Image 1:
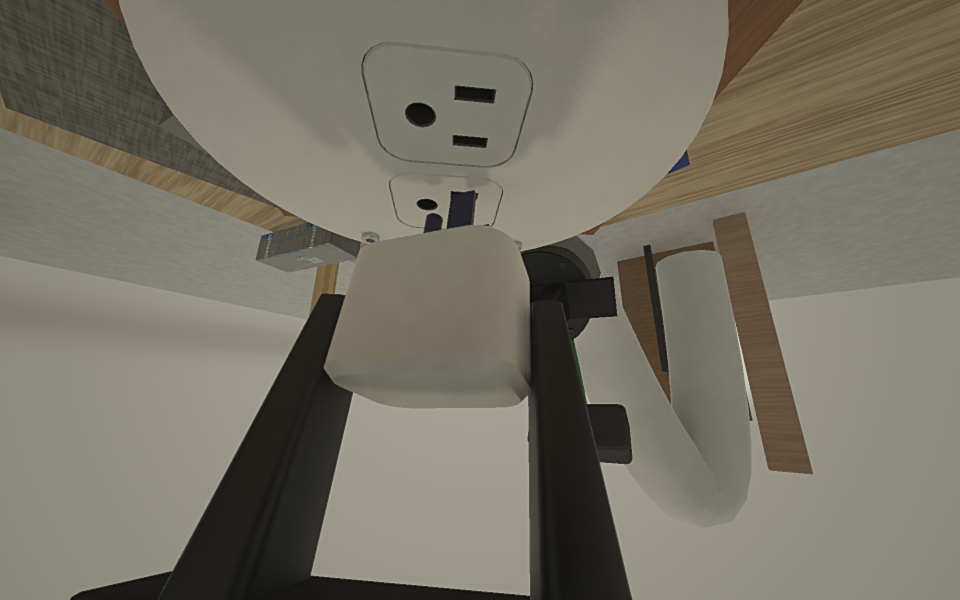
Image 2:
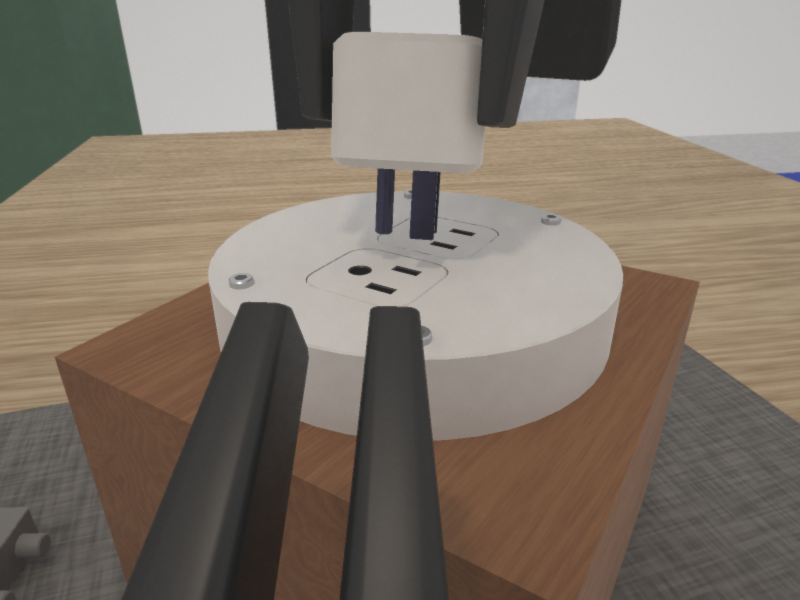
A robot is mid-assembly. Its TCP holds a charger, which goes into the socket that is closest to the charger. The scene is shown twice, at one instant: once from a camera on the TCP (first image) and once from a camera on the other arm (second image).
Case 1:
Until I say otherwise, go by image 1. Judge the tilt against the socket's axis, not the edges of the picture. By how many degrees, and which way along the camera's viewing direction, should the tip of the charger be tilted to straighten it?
12° toward the camera

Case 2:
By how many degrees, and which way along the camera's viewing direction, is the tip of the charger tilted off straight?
12° away from the camera

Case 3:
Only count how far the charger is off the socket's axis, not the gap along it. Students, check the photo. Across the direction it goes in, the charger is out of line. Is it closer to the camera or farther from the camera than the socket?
Closer

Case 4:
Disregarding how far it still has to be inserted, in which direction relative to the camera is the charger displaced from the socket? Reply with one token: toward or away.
toward

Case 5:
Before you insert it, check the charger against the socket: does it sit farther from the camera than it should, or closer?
Closer

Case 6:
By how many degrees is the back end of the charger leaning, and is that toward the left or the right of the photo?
4°, toward the left.

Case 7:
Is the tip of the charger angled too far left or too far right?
Too far right

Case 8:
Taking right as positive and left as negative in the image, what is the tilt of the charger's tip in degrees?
4°

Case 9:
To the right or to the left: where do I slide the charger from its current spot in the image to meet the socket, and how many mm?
To the left, 2.4 mm

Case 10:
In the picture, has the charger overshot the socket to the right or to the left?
It has overshot to the right.

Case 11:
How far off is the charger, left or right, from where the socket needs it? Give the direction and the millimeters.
2.4 mm right

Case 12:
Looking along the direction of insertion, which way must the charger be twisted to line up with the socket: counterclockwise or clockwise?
clockwise

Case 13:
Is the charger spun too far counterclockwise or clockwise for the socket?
Counterclockwise
